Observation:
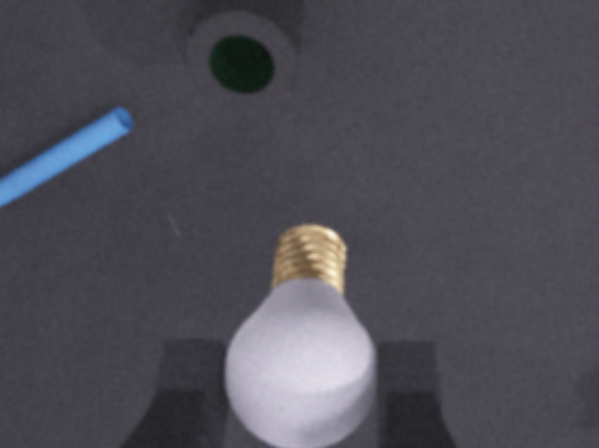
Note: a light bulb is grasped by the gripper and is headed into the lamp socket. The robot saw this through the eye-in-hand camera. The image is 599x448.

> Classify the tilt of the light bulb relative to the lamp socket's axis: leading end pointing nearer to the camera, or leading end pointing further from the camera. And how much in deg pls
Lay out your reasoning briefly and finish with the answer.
If it were straight, the light bulb would be seen about 44° from end-on
It's seen about 49° from end-on
Its rear end leans 49 - 44 = 5° further from the camera, so its leading end points nearer to the camera
Final answer: 5° nearer
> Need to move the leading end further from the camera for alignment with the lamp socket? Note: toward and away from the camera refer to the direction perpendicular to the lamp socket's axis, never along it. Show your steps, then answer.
Leading end at [310, 246], lamp socket at [241, 65]
Gap along the axis ≈ 42.6 mm
Pushed straight in, it lands at [322, 101]
Its miss has a component of 21.3 px further from the camera
Scale that way ≈ 4.29 px/mm
Offset = 21.3 / 4.29 = 5.0 mm
Final answer: no
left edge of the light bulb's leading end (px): [277, 241]
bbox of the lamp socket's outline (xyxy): [208, 35, 274, 94]
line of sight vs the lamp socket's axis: 33°
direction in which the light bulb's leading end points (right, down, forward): [0.00, -0.83, 0.55]
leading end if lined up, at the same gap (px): [214, 209]
